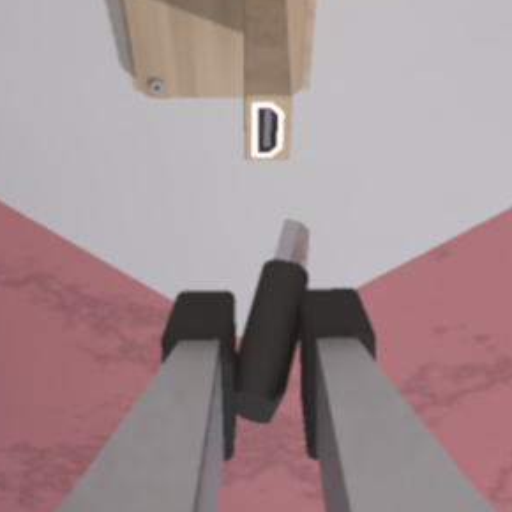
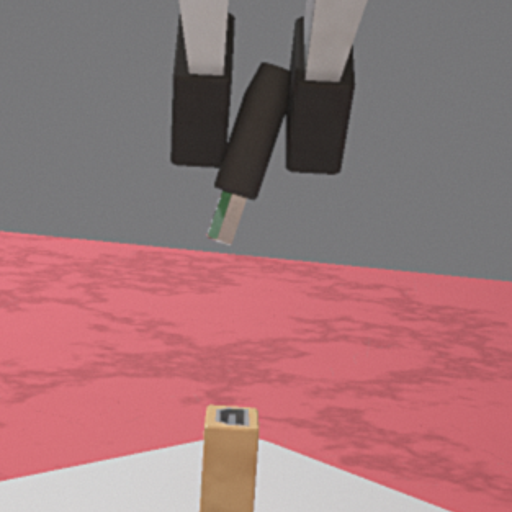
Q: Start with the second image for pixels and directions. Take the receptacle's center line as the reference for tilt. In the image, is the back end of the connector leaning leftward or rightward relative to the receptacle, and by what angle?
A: Rightward, 14.9°
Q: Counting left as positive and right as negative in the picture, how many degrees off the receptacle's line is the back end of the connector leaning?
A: -14.9°
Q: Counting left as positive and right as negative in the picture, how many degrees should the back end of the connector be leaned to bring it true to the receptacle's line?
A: 14.9°
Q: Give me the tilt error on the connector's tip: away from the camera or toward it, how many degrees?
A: Toward the camera, 2.3°
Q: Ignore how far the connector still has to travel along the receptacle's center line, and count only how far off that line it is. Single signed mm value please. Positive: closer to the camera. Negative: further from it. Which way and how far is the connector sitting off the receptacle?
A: 4.9
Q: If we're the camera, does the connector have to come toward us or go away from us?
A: away from us
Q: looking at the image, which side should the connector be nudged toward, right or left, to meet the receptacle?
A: right
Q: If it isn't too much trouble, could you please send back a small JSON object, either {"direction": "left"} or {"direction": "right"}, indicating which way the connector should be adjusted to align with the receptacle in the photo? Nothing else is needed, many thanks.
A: {"direction": "right"}
